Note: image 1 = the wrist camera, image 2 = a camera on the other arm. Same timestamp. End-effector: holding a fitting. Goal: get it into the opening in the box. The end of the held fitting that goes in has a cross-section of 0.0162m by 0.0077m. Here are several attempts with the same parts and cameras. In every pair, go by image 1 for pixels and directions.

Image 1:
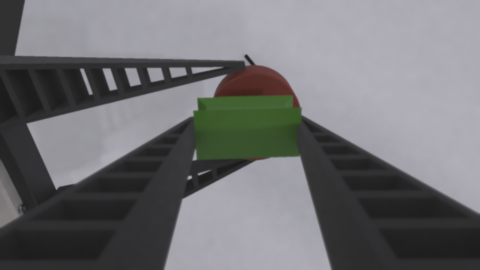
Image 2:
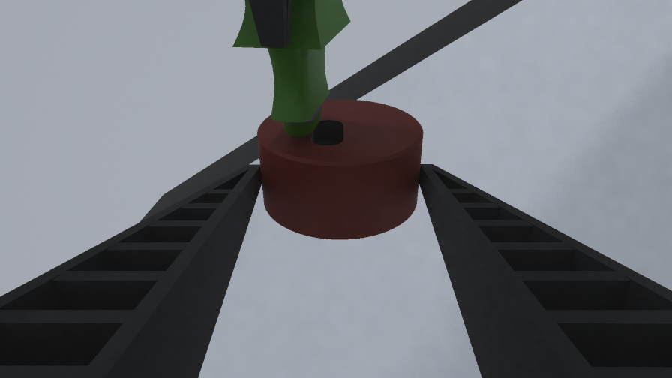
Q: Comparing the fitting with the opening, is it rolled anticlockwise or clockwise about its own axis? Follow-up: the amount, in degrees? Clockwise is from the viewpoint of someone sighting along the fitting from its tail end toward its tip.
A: Clockwise, 10.0°
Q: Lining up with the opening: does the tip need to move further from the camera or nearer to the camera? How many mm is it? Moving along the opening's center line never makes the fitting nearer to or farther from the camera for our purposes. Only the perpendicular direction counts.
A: Further, 6.2 mm
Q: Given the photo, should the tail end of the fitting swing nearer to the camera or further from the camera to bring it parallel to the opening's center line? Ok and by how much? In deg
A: Further, 0.3°

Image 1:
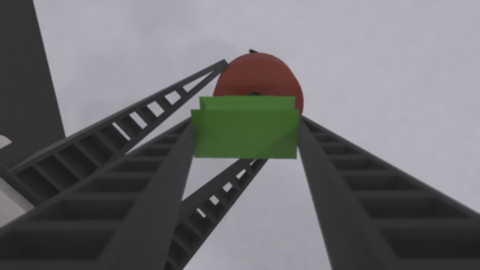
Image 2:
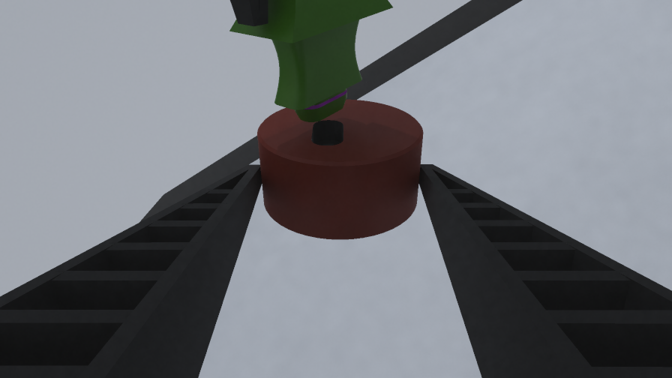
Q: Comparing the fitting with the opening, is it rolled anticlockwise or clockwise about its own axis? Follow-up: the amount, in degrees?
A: Clockwise, 37.5°
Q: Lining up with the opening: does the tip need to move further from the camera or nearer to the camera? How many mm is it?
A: Further, 2.9 mm
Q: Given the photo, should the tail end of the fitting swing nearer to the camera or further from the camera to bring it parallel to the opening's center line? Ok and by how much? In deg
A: Nearer, 0.3°

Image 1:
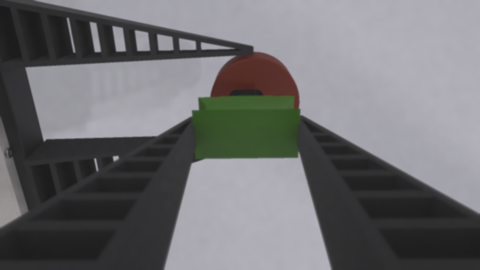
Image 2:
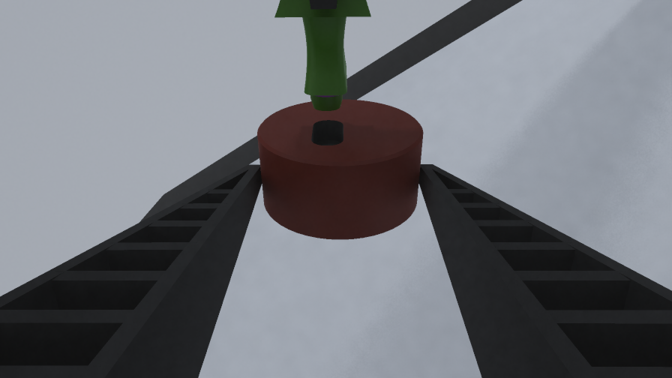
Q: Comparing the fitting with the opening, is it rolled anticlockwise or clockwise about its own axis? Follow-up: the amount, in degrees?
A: 0.0°
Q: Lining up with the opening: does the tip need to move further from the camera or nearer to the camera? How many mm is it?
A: 0.0 mm
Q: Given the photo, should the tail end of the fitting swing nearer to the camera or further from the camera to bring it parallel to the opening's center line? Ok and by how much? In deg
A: 0.0°

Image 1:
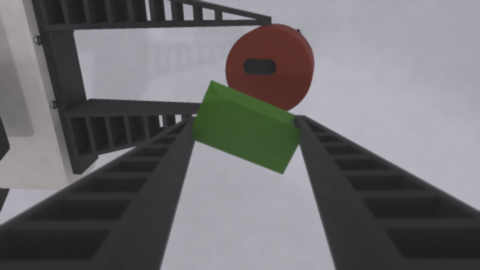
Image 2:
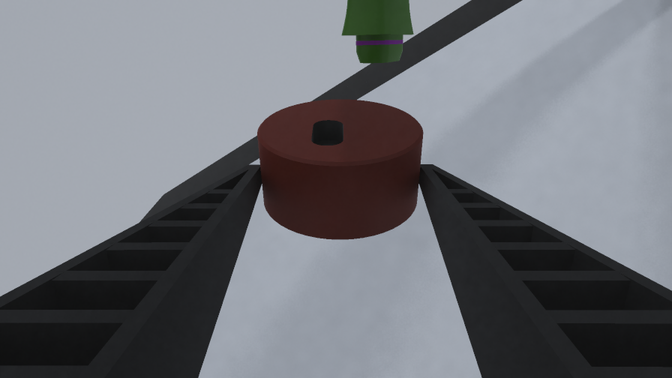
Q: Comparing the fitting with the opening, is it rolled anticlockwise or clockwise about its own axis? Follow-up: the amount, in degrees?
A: Clockwise, 24.0°
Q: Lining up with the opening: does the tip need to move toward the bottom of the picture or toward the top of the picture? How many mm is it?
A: Up, 12.6 mm
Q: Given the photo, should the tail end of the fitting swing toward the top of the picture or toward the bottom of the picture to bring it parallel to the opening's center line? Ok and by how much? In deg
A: Down, 1.4°

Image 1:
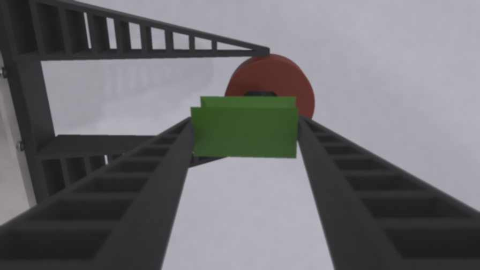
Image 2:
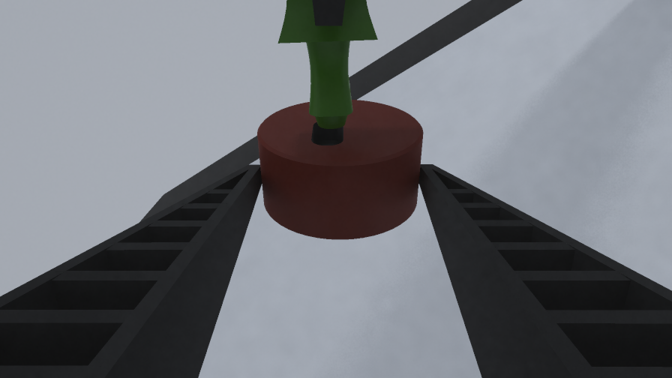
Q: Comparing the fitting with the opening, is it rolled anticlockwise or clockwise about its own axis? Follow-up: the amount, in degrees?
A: Anticlockwise, 1.5°
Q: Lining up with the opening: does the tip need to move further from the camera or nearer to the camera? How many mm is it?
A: Nearer, 1.0 mm
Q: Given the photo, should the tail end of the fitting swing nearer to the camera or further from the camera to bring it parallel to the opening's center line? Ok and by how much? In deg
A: Further, 1.3°
